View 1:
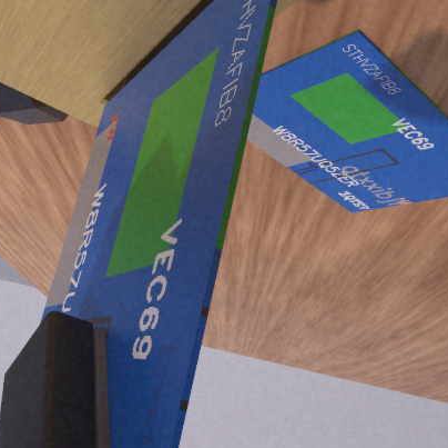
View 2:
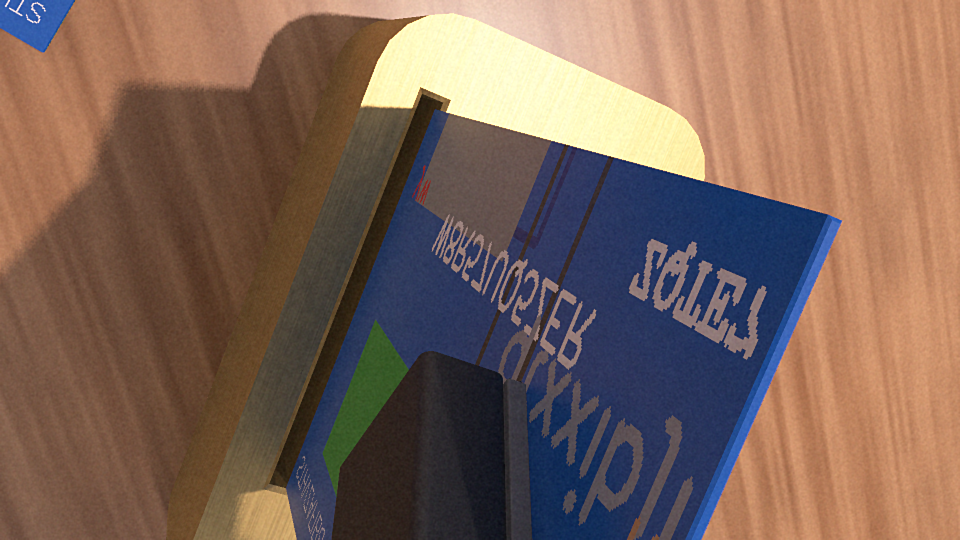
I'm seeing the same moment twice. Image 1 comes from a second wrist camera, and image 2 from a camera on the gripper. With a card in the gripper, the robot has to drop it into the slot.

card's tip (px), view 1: (173, 41)
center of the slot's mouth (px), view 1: (178, 37)
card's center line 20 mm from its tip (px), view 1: (145, 147)
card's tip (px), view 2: (361, 303)
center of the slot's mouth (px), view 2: (355, 297)
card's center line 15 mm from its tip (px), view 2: (381, 333)
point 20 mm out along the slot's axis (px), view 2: (382, 339)
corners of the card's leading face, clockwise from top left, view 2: (430, 119), (437, 121), (295, 479), (289, 478)
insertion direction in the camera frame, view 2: [-0.27, -0.21, 0.94]
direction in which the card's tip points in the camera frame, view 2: [-0.27, -0.21, 0.94]
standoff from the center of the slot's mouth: 0.0013 m
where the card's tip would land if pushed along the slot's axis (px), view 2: (360, 300)
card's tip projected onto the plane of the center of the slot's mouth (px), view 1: (175, 35)
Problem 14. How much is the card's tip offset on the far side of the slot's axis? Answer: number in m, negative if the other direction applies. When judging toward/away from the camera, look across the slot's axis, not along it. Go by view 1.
-0.0005
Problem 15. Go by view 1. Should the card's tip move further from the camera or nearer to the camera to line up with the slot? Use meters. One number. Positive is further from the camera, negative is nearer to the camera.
0.0005
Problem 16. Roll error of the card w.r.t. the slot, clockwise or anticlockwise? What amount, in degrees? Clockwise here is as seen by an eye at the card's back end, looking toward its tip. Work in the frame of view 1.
0°
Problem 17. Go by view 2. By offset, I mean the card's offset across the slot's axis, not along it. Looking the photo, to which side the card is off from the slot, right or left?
Right
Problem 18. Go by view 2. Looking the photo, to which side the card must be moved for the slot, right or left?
Left
